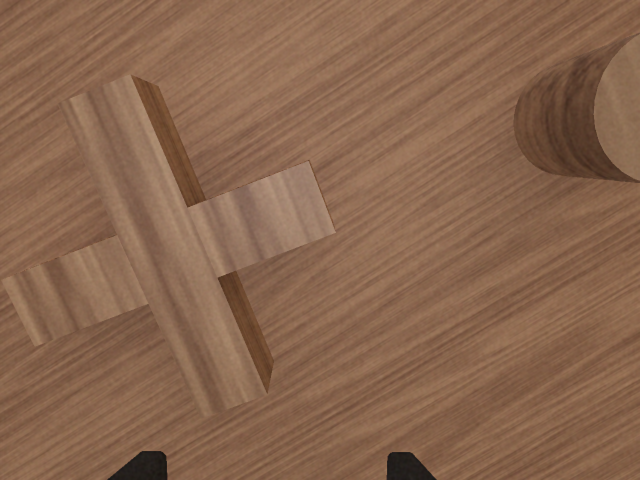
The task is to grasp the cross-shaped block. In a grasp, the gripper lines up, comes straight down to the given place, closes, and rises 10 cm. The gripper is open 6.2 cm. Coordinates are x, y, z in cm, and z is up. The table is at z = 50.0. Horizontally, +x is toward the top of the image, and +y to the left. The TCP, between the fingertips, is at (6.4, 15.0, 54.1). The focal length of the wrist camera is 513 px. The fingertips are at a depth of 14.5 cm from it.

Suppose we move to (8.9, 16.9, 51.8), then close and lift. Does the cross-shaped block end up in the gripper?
Yes.

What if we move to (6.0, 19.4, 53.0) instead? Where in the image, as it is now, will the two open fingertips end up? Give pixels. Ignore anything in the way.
(35, 465) and (239, 465)

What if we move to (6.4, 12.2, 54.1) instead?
(266, 475) and (484, 476)
